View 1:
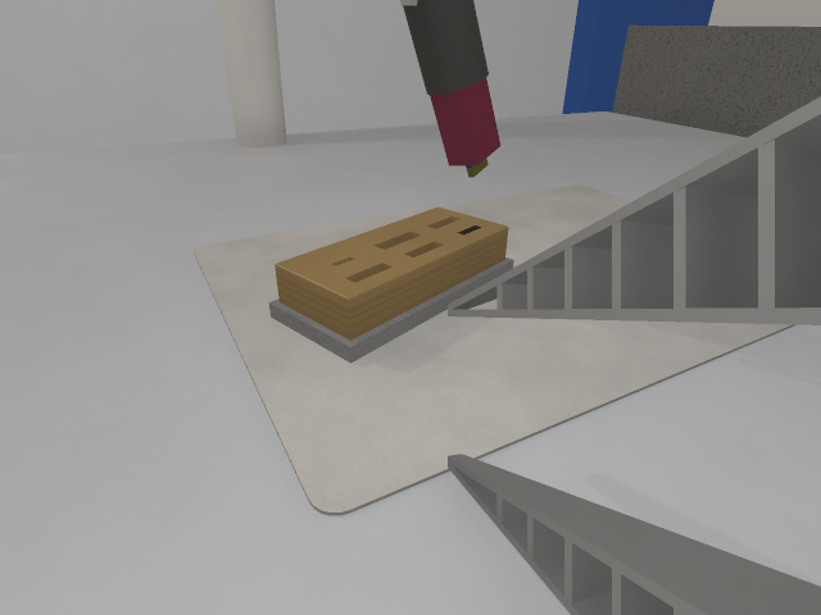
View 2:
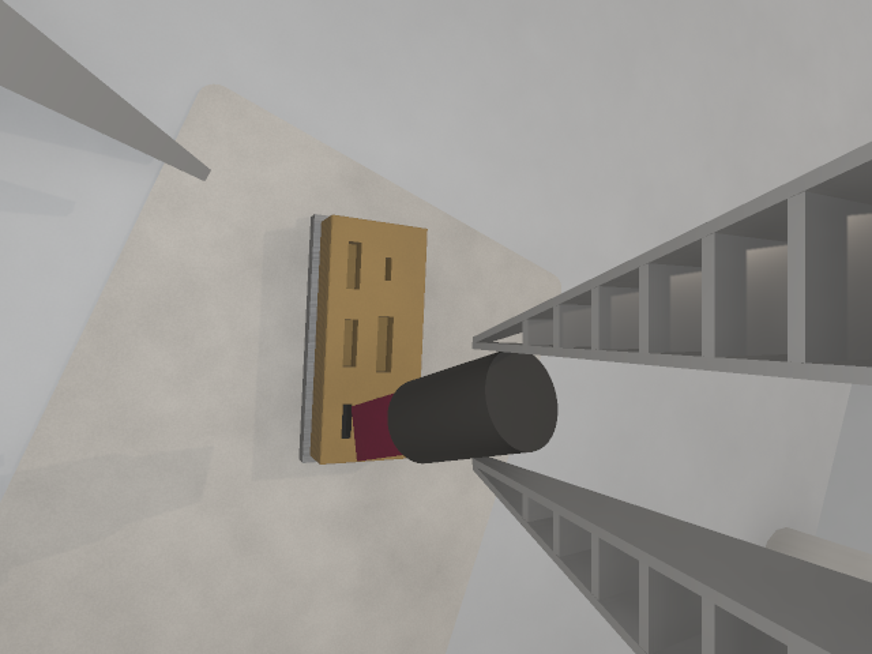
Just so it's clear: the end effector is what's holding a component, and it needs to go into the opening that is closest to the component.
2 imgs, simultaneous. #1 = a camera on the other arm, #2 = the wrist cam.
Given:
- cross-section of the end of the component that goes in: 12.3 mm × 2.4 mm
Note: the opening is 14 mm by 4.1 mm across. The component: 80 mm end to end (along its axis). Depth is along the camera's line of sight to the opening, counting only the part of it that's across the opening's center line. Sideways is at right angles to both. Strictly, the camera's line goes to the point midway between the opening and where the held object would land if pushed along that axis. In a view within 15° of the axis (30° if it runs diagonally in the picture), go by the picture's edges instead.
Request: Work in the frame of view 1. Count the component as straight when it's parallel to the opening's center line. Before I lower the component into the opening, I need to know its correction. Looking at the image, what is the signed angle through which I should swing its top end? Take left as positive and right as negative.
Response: -17°

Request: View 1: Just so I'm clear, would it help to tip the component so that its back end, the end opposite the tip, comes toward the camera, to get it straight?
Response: No

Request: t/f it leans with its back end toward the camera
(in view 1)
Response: true

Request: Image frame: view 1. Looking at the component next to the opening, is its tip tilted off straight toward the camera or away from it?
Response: Its tip is tilted off away from the camera.

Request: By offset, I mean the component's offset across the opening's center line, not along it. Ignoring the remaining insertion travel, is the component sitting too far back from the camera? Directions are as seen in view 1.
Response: No.

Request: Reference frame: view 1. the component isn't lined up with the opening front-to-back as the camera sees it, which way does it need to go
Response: back, away from the camera

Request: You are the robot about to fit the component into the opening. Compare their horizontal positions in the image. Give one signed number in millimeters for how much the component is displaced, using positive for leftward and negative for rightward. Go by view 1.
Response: -2.1 mm

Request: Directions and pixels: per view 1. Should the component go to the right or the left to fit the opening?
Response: It should go to the left.

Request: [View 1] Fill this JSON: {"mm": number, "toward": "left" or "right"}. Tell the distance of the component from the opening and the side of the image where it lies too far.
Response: {"mm": 2.1, "toward": "right"}
